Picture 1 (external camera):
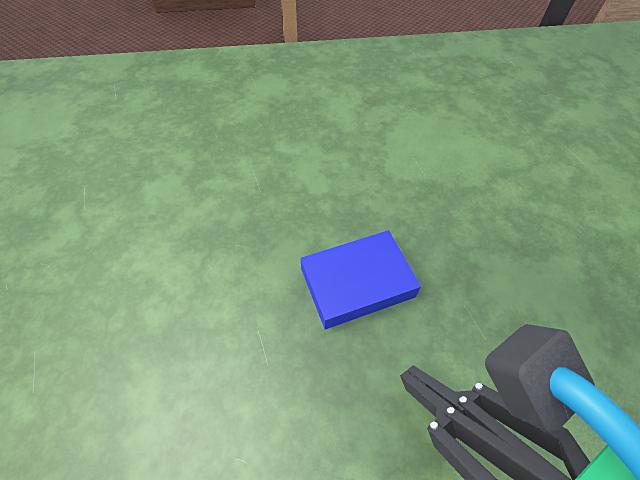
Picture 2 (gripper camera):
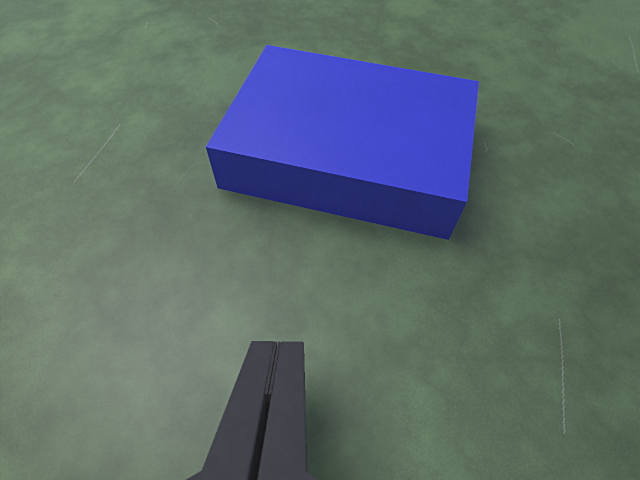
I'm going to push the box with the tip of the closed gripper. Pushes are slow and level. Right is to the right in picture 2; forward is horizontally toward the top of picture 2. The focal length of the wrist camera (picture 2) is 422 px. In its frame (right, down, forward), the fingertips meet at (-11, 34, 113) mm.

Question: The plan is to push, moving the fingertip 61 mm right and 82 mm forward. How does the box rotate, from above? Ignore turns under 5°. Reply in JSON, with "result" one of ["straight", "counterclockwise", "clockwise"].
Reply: {"result": "counterclockwise"}

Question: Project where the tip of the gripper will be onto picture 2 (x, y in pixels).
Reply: (451, 151)

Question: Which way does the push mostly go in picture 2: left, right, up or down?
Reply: up

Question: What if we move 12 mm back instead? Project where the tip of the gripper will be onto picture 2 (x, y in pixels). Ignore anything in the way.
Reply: (275, 414)

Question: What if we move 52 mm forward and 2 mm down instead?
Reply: (286, 215)

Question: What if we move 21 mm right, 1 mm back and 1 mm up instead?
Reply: (357, 371)
